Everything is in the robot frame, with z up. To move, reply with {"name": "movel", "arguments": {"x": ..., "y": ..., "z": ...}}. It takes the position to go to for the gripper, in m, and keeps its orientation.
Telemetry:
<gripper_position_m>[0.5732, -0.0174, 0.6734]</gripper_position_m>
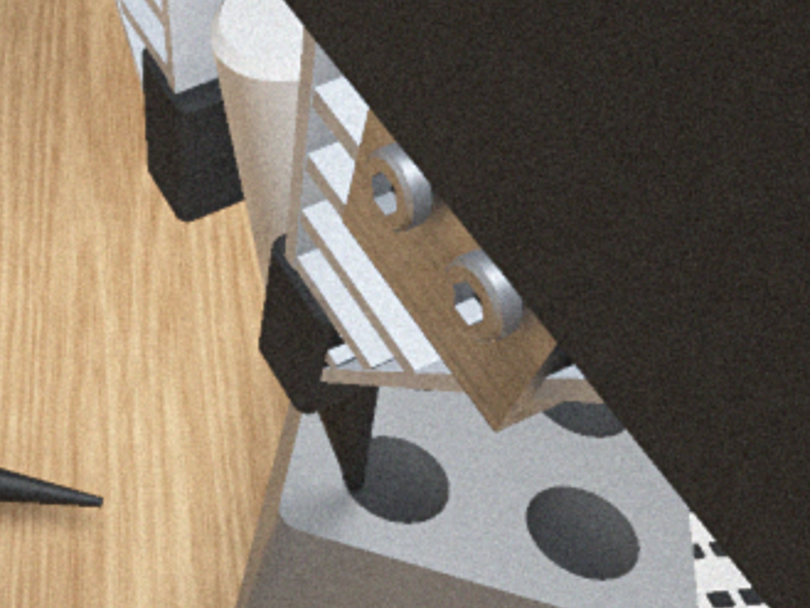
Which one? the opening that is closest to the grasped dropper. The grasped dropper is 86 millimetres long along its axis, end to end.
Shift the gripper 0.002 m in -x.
{"name": "movel", "arguments": {"x": 0.5712, "y": -0.0174, "z": 0.6734}}
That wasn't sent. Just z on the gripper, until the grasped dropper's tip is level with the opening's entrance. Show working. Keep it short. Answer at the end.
Now at [0.5732, -0.0174, 0.6734]
Move by [0.0000, 0.0000, -0.0026]
x: 0.5732 + 0.0000 = 0.5732
y: -0.0174 + 0.0000 = -0.0174
z: 0.6734 - 0.0026 = 0.6708
So: {"name": "movel", "arguments": {"x": 0.5732, "y": -0.0174, "z": 0.6708}}
